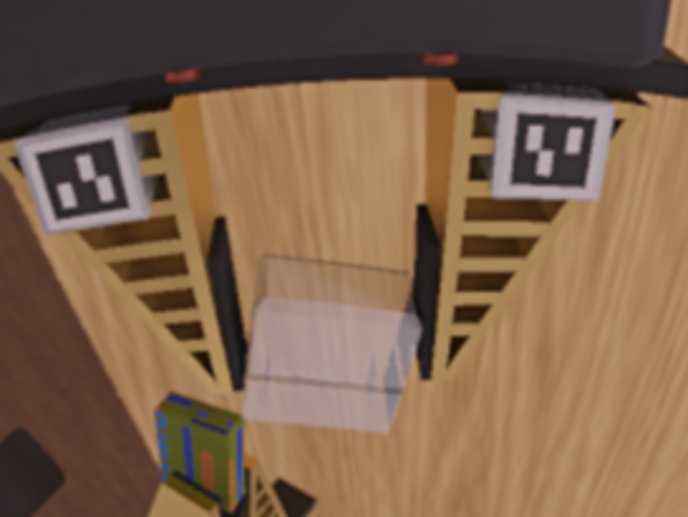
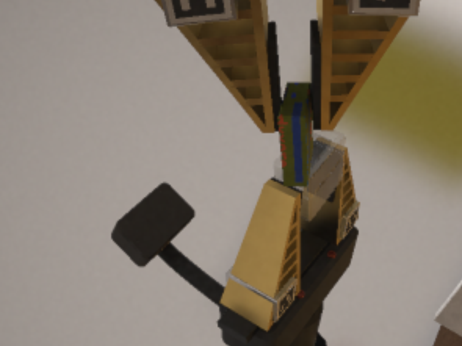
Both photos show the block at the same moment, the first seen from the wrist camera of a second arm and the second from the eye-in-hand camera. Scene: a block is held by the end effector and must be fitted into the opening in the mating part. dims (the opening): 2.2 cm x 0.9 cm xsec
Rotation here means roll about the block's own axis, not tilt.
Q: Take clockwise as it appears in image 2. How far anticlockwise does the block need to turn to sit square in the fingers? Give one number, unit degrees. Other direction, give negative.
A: +7
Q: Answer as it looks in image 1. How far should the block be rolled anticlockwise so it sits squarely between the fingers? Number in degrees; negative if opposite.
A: -7
